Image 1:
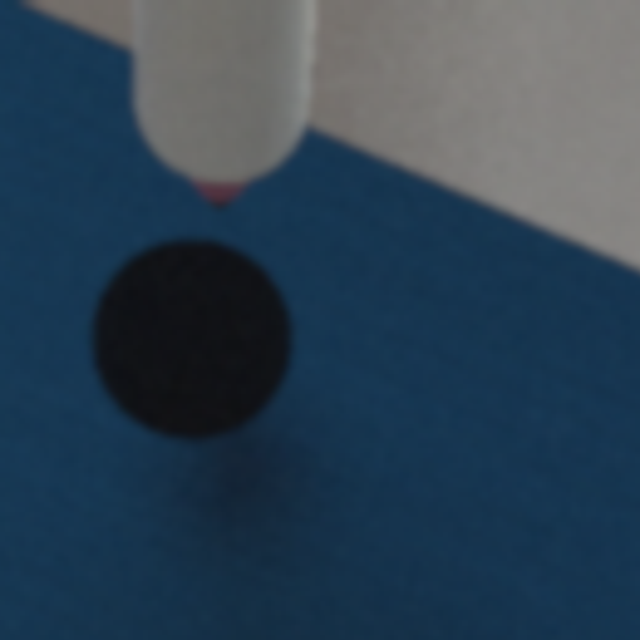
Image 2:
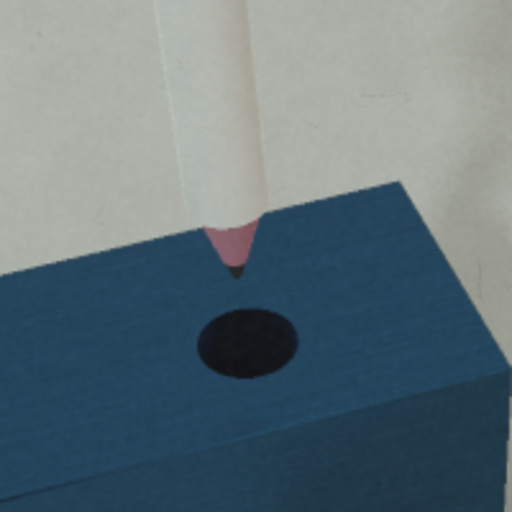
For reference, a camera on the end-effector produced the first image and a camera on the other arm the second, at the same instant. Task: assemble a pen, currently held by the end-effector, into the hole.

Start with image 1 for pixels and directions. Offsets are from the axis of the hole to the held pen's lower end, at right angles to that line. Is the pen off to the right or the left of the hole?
It's off to the right.
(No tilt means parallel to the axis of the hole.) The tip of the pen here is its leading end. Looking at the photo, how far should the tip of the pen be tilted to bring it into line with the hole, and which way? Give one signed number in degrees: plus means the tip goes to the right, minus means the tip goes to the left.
2°
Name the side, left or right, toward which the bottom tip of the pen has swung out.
left
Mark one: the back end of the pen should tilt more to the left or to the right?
left
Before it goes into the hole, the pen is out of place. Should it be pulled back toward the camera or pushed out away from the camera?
Pulled back
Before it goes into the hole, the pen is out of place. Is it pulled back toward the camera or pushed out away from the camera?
Pushed out
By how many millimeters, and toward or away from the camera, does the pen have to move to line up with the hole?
2.0 mm toward the camera.
